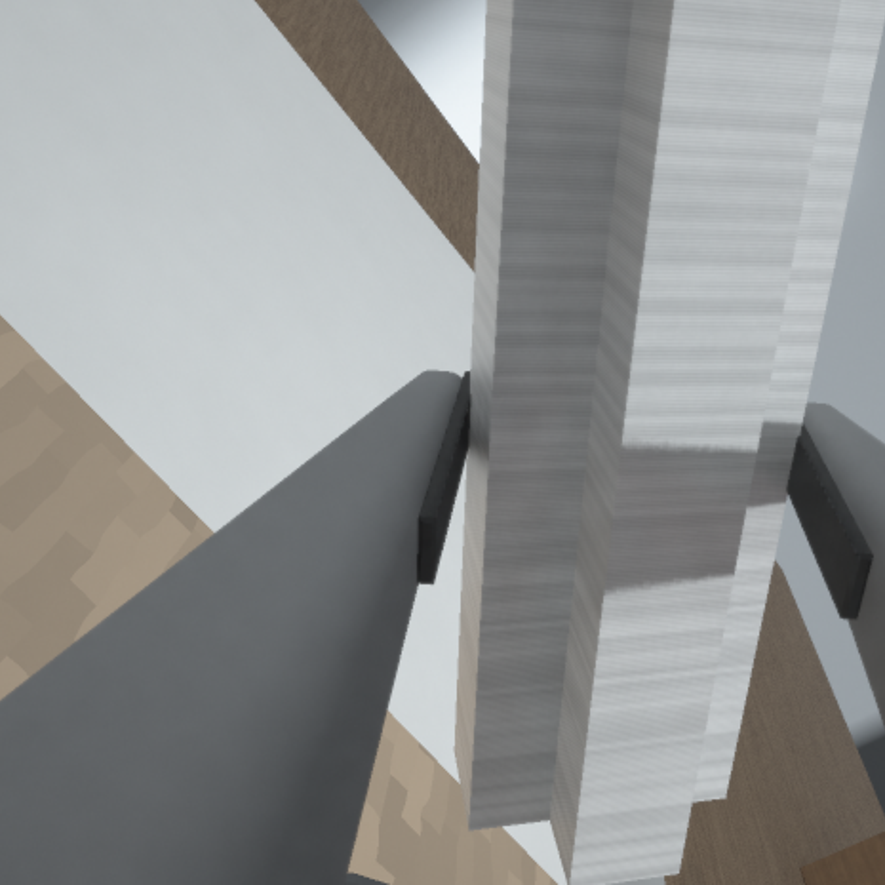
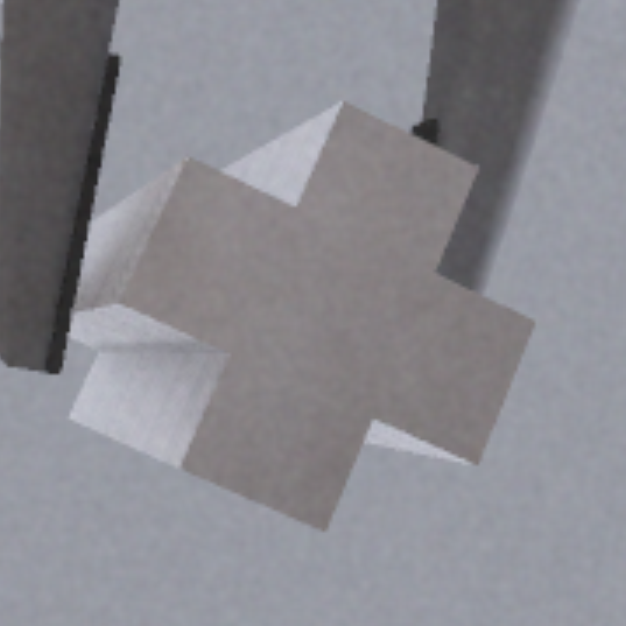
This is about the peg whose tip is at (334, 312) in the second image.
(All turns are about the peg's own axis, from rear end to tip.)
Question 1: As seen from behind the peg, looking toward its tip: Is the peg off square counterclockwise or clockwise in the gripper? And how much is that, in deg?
Counterclockwise, 15°

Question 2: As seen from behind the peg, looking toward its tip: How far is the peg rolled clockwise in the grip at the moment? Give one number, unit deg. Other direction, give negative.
-15

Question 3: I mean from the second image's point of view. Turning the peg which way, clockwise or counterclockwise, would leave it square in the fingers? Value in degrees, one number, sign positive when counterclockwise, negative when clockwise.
15

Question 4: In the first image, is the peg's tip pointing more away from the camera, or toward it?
Away

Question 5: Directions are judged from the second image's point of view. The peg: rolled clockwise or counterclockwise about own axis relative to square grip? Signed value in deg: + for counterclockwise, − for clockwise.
-15
